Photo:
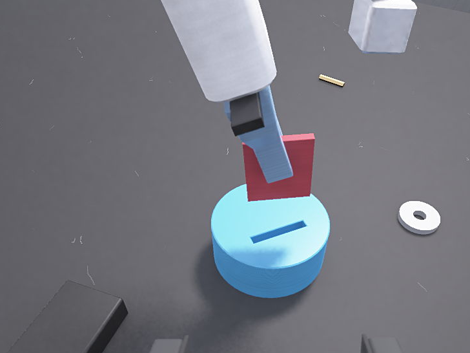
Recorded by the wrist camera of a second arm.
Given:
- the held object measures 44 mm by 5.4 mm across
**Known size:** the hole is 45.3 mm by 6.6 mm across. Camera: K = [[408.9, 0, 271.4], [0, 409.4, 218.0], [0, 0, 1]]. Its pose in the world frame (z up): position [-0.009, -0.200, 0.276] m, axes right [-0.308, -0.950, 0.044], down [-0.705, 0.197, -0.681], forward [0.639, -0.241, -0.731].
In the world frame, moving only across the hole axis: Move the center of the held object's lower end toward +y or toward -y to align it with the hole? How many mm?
-y, 2.0 mm

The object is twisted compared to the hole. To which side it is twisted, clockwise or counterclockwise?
Clockwise

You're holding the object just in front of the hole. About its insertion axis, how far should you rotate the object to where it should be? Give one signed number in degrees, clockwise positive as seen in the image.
-19.2°

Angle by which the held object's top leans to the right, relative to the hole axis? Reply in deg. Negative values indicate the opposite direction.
-3.2

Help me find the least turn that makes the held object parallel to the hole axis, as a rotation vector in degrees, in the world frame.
[4, 2, 0]

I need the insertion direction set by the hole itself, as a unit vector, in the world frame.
[0.00, 0.00, -1.00]

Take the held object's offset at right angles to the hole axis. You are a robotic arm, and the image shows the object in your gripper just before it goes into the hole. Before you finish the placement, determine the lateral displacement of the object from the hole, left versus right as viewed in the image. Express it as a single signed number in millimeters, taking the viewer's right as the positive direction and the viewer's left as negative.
-2.3 mm

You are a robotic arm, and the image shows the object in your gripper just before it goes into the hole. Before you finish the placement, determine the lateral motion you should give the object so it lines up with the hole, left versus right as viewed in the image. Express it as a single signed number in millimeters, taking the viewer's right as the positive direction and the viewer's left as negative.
+2.3 mm

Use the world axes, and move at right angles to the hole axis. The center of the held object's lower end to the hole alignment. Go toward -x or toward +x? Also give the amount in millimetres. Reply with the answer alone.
-x, 1.2 mm

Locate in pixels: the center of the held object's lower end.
(278, 196)

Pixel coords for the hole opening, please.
(278, 231)

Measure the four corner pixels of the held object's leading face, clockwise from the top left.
(247, 196), (308, 191), (310, 196), (247, 201)

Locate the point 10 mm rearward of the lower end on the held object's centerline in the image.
(278, 186)

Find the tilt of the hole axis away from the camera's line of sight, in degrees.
41.3°

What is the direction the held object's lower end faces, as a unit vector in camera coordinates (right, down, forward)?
[0.02, 0.64, 0.77]

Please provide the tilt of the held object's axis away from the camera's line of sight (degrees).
43.1°

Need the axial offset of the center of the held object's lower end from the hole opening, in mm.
36.5 mm

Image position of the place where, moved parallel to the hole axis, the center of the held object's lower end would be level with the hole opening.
(276, 230)

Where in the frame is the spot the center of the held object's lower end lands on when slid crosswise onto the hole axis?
(281, 197)

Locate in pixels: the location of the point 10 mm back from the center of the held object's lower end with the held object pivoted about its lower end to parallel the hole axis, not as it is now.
(279, 186)
